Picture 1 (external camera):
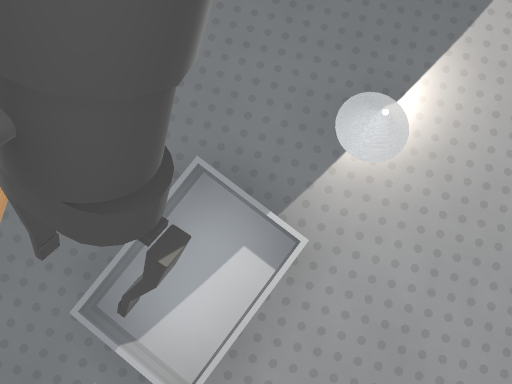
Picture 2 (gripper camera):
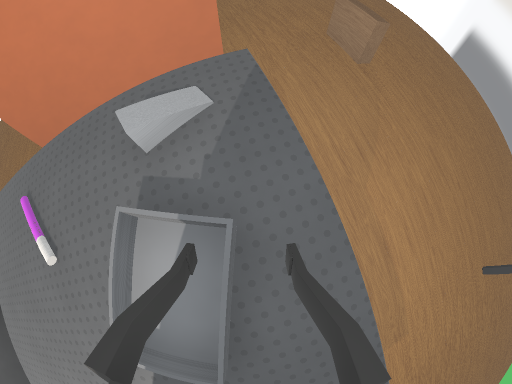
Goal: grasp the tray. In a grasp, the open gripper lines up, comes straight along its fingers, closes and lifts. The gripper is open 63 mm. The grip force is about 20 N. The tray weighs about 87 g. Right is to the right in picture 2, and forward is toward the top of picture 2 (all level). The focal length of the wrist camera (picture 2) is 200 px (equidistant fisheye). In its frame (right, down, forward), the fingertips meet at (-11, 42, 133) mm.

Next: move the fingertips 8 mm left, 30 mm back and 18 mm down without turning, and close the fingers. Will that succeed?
Yes.
